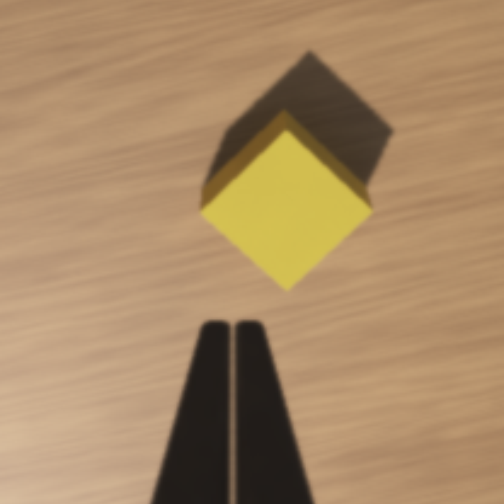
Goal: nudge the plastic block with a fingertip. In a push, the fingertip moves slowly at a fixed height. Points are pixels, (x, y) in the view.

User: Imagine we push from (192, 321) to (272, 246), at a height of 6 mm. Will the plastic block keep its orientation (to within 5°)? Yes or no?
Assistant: No
